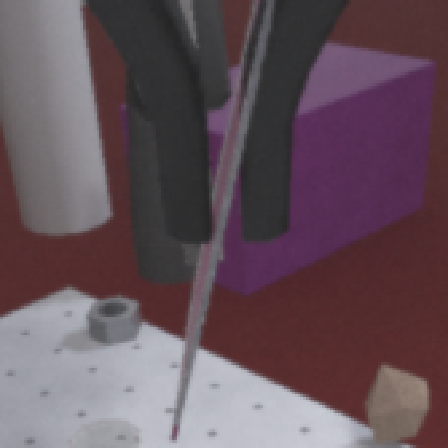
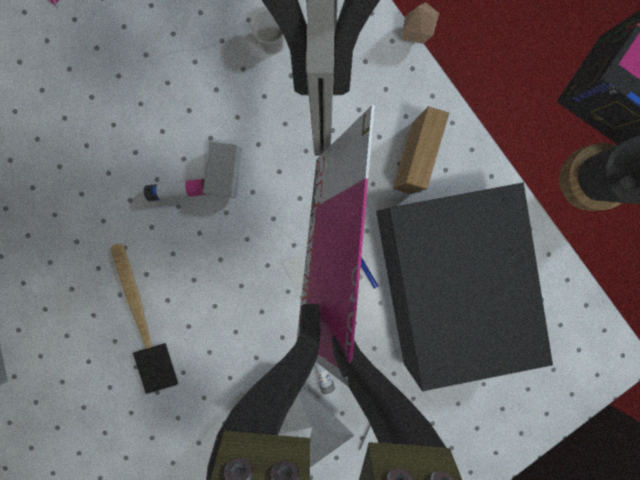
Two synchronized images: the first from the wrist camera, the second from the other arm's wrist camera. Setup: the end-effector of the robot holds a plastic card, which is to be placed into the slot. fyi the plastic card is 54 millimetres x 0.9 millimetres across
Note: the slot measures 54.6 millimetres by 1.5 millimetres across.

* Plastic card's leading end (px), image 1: [225, 144]
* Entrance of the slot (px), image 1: [183, 101]
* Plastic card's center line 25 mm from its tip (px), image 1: [223, 164]
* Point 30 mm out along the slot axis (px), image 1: [191, 117]
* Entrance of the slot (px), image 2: [321, 124]
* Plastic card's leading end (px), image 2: [339, 136]
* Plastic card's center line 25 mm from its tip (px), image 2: [333, 198]
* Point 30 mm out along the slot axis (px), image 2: [320, 203]
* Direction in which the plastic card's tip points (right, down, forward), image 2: [0.10, -0.99, 0.14]
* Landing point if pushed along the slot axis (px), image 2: [339, 134]
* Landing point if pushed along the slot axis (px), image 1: [225, 144]
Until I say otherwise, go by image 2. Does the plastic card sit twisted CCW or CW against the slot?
It sits twisted 21° CW.
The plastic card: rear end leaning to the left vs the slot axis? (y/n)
Yes
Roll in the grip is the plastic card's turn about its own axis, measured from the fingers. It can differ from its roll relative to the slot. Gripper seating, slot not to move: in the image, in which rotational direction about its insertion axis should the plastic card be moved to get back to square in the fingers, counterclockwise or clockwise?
Counterclockwise
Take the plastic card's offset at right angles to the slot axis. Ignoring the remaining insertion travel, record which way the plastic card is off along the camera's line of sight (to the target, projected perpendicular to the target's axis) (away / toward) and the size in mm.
Away, 8 mm
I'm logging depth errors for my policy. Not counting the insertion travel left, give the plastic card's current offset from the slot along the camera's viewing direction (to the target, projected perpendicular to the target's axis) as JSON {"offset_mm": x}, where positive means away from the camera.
{"offset_mm": 8}
